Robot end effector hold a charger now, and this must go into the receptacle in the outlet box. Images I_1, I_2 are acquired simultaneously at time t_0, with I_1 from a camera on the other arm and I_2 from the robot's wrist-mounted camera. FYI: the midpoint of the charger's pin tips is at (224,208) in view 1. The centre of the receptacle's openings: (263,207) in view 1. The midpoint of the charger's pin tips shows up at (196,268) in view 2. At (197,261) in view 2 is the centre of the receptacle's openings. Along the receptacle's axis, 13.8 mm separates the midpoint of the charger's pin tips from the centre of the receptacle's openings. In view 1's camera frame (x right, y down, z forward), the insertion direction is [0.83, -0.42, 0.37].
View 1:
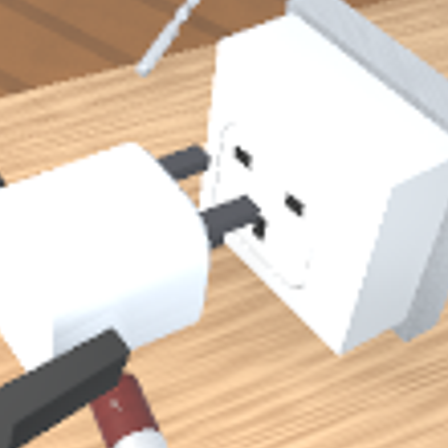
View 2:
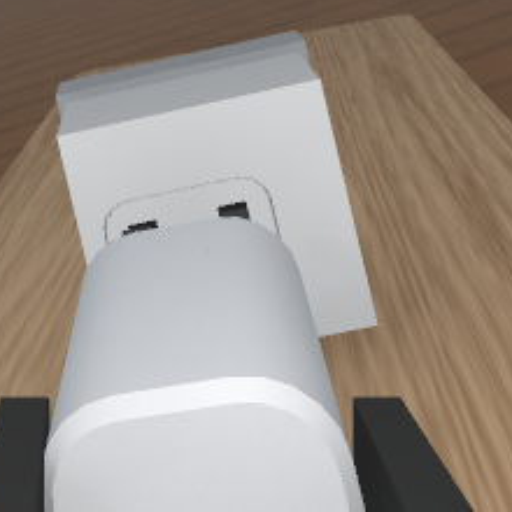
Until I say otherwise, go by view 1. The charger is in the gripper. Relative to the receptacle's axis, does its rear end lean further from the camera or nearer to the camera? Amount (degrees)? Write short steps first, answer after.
If it were straight, the charger would be seen about 60° from end-on
It's seen about 62° from end-on
Its rear end leans 62 - 60 = 2° further from the camera, so its tip points nearer to the camera
So: 2° further
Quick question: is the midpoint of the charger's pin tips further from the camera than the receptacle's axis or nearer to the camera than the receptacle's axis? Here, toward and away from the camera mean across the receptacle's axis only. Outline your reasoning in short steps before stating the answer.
View 1: tip at (224,208), receptacle at (263,207)
View 2: tip at (196,268), receptacle at (197,261)
Let g be the gap along the axis, d the offset away from view 1's camera, and s the offset downward in view 1
s ≈ -3.9 mm
In view 1 it looks 9.1 mm out along the axis: 0.85 g + 0.53 d = 9.1
In view 2 it looks -0.5 mm across the axis (right is positive): -0.55 d + 0.84 s = -0.5
Solving: g = 13.9 mm, d = -5.0 mm
So: Nearer
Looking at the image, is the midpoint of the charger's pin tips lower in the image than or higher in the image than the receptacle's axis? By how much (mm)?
3.9 mm higher
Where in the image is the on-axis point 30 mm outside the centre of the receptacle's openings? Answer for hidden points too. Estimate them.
(172,248)
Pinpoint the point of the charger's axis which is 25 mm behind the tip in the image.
(142,241)
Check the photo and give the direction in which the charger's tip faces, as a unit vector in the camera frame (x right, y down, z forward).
[0.86, -0.38, 0.33]
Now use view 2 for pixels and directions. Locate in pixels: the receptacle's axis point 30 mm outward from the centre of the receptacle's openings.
(210,344)
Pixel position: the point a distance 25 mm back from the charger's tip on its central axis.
(199,346)
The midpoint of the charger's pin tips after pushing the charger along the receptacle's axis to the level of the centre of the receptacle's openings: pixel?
(191,235)
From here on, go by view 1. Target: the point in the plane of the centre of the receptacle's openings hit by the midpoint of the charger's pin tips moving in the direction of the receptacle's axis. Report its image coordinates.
(266,189)
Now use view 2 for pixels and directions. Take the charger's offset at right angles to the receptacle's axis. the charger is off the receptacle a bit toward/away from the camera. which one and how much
toward, 6.2 mm
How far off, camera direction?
6.2 mm too close to the camera.
